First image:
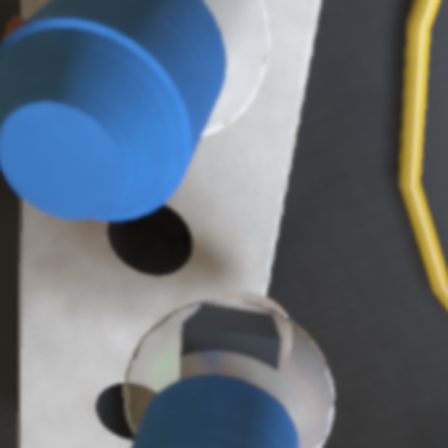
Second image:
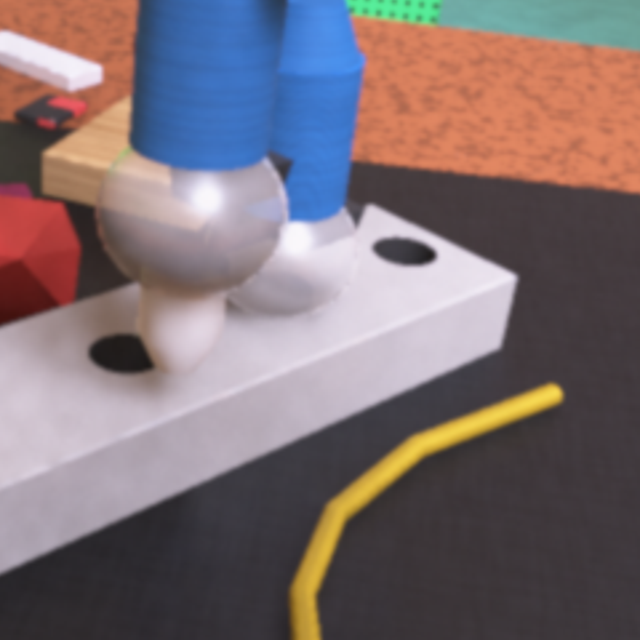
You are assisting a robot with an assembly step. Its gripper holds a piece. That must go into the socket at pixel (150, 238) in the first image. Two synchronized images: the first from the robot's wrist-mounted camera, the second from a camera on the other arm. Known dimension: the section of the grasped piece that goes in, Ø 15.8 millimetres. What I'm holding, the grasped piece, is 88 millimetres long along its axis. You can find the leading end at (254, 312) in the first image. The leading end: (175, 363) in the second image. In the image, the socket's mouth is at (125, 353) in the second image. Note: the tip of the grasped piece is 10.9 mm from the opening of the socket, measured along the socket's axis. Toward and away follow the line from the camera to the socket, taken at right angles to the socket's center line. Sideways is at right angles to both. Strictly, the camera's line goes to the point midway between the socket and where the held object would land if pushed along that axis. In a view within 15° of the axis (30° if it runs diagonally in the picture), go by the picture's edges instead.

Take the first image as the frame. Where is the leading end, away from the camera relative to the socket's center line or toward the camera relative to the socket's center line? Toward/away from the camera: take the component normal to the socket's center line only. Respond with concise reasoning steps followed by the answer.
The first image: leading end at (254, 312), socket at (150, 238)
The second image: leading end at (175, 363), socket at (125, 353)
Let g be the gap along the axis, d the offset away from the first image's camera, and s the offset to the right in the first image
s ≈ 22.1 mm
In the first image it looks 4.0 mm out along the axis: 0.48 g + 0.87 d - 0.1 s = 4.0
In the second image it looks -1.6 mm out along the axis: 0.84 g - 0.26 d - 0.47 s = -1.6
Solving: g = 10.8 mm, d = 1.2 mm
Answer: Away

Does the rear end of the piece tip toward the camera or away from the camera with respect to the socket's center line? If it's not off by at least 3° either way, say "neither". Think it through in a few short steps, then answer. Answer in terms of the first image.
Leading end at (254, 312)
30 mm back along its center line: (232, 394)
If it were straight, that would be at (233, 401)
The difference has a component of 6.1 px toward the camera
At about 4.87 px/mm, that's 6.1 / 4.87 = 1.3 mm
Its rear end leans asin(1.3 / 30) = 2° that way, so its leading end points away from the camera
Answer: neither

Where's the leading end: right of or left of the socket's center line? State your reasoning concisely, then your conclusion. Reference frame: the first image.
Leading end at (254, 312), socket at (150, 238)
Gap along the axis ≈ 10.9 mm
Pushed straight in, it lands at (260, 285)
Its miss has a component of 119.0 px right
Scale that way ≈ 5.39 px/mm
Offset = 119.0 / 5.39 = 22.1 mm
Answer: Right
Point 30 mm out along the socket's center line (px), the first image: (115, 316)
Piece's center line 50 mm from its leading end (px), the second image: (201, 110)
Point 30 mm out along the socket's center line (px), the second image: (131, 224)
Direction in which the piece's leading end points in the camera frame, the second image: [-0.05, 0.87, 0.49]
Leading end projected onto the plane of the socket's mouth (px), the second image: (172, 410)

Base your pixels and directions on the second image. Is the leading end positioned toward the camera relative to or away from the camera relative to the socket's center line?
Toward

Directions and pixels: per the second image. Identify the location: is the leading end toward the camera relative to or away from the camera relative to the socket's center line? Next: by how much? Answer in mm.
Toward, 19.7 mm
